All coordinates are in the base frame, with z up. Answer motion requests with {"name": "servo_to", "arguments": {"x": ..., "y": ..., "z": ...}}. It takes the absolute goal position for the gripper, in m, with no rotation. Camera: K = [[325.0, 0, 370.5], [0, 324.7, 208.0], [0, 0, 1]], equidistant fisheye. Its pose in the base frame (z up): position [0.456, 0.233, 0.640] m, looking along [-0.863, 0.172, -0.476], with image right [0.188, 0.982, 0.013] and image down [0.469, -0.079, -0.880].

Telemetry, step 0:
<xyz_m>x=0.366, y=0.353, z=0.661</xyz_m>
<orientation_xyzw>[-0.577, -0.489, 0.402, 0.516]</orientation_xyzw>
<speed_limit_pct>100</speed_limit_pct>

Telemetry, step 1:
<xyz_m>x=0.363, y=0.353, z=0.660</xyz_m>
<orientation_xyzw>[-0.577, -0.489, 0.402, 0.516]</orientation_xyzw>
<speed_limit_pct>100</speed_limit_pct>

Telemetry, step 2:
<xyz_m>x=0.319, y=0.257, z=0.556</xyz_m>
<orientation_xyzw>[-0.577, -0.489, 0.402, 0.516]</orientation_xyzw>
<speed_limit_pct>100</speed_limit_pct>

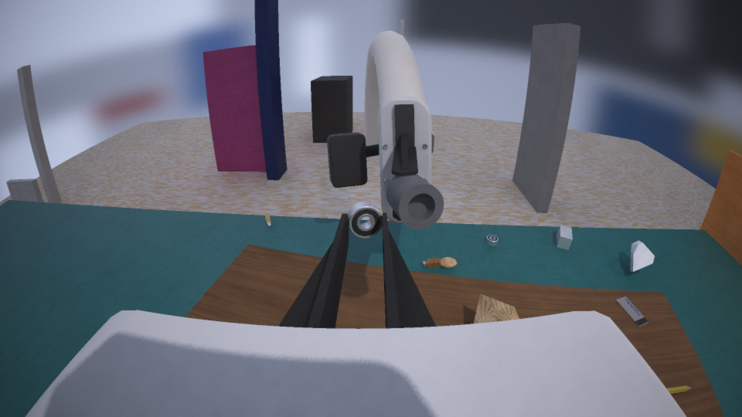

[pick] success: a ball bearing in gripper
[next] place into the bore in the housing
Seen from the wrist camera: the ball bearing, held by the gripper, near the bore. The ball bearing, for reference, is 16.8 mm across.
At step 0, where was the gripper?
x=0.366, y=0.353, z=0.661
